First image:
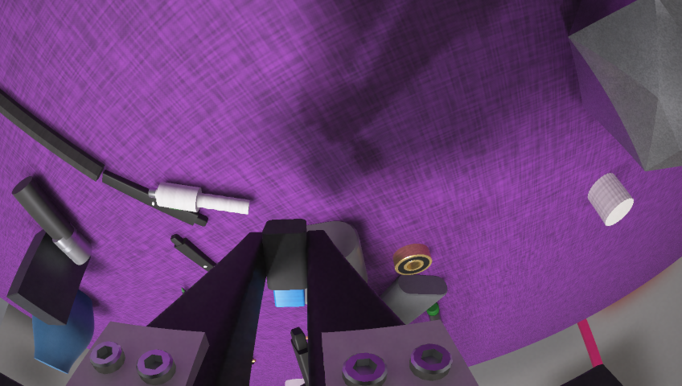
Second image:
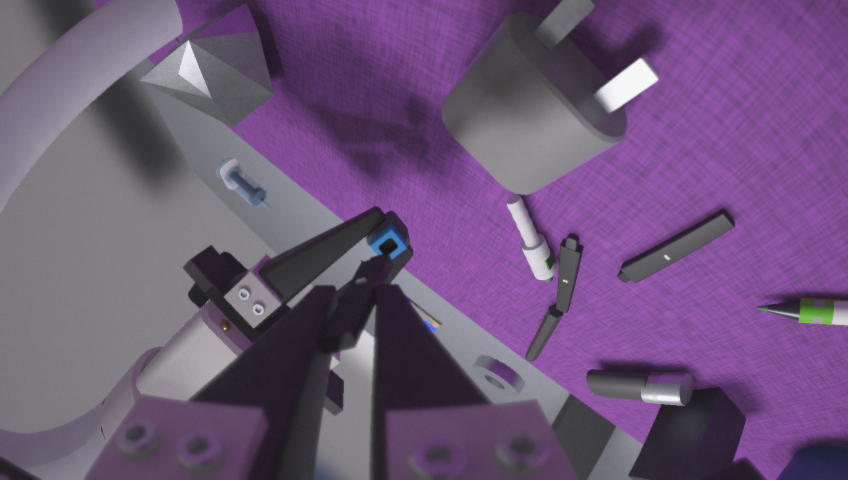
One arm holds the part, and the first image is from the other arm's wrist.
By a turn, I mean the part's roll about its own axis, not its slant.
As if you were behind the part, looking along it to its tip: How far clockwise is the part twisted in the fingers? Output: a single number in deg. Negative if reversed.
-18
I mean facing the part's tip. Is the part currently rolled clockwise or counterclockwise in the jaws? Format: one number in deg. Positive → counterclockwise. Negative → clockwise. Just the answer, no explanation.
-18
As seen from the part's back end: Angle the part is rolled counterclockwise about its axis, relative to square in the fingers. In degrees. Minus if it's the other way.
+18
